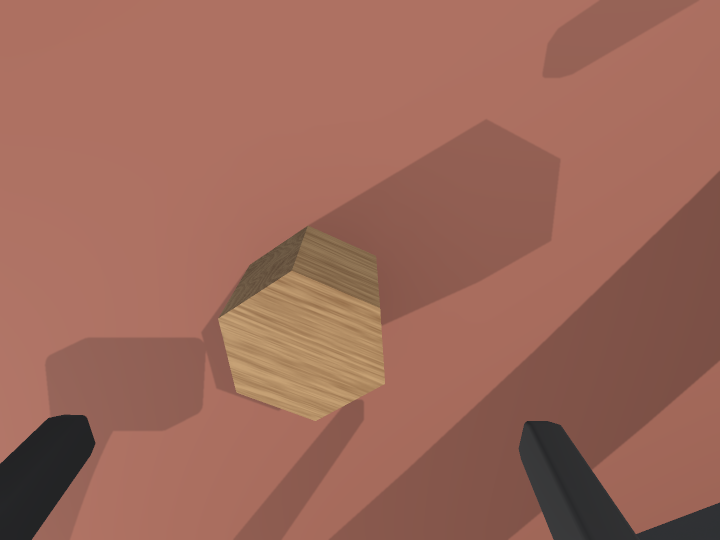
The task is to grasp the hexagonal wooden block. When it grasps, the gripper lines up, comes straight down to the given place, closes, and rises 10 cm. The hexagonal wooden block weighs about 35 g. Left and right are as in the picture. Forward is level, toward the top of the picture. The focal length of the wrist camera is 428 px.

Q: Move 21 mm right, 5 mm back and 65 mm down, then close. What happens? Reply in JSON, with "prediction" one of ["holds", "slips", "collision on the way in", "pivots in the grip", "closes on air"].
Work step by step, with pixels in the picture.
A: Open fingertips: [267, 298] and [517, 301]
Their height above the table: 6 mm
Way in: a finger hits the hexagonal wooden block at [229, 335].
Answer: {"prediction": "collision on the way in"}
